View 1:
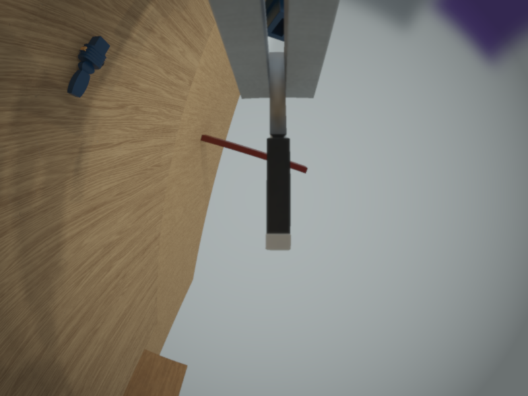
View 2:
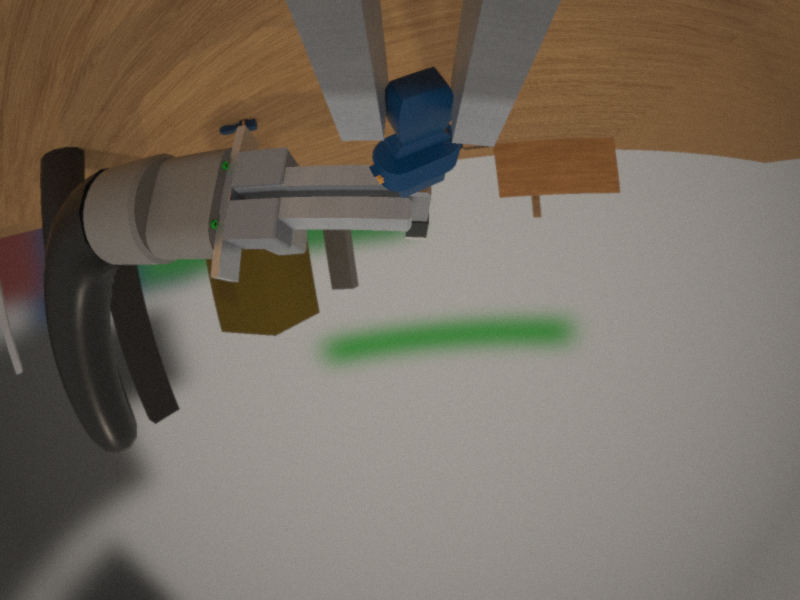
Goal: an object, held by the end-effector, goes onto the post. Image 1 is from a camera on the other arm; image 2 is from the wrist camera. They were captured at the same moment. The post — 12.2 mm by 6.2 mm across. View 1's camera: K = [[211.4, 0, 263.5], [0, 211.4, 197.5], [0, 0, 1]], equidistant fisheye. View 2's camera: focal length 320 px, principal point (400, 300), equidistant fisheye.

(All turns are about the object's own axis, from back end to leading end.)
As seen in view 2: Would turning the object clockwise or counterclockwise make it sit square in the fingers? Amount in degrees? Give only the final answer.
29 deg clockwise
